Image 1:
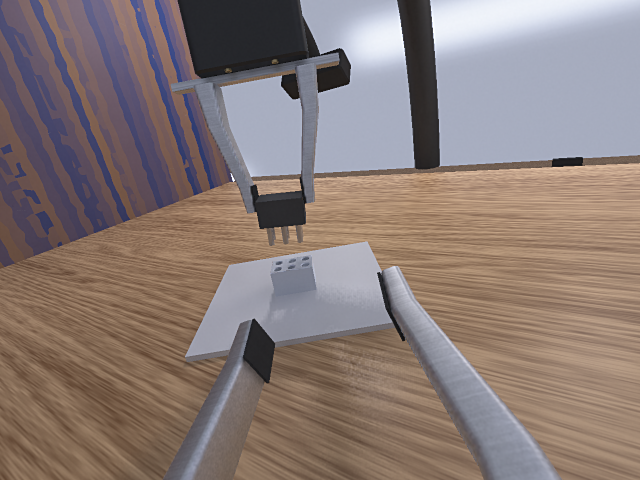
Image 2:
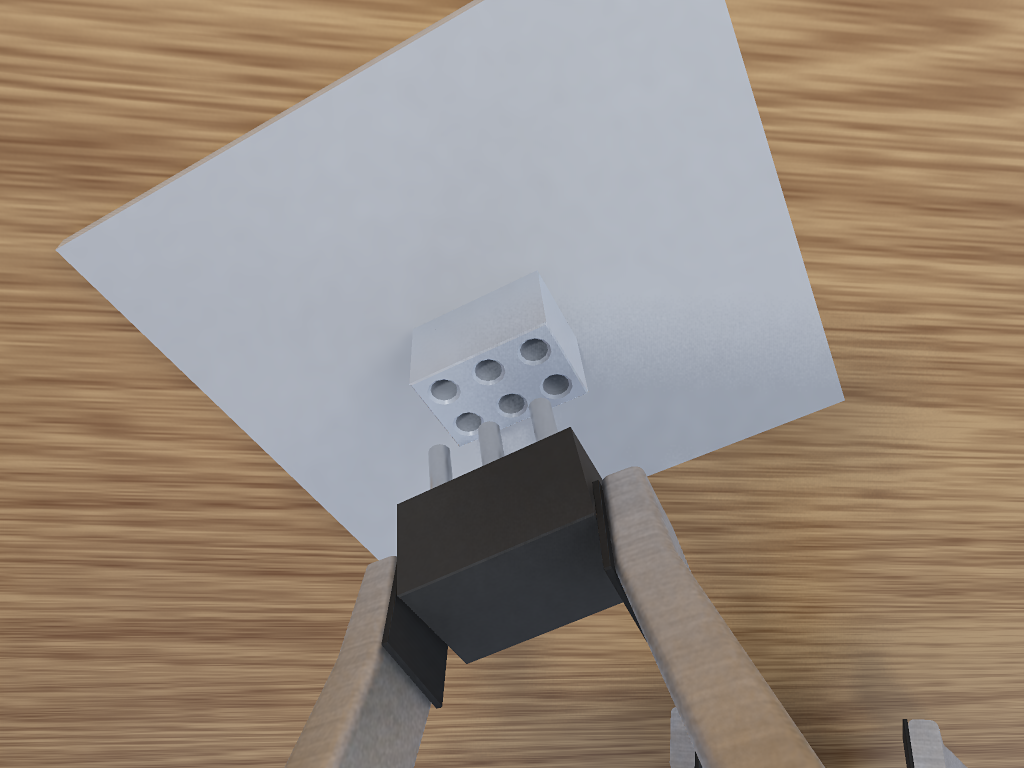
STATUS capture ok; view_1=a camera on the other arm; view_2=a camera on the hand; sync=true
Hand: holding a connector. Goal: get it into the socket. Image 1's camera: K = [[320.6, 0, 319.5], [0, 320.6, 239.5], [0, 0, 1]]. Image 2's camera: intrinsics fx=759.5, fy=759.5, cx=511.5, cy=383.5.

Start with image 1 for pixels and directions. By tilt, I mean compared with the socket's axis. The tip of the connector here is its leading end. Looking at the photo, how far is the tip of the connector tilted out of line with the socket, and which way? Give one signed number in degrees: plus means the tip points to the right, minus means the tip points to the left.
-3.8°
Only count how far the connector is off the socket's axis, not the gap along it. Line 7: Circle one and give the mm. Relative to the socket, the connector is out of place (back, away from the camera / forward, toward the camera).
Back, away from the camera, 1.7 mm
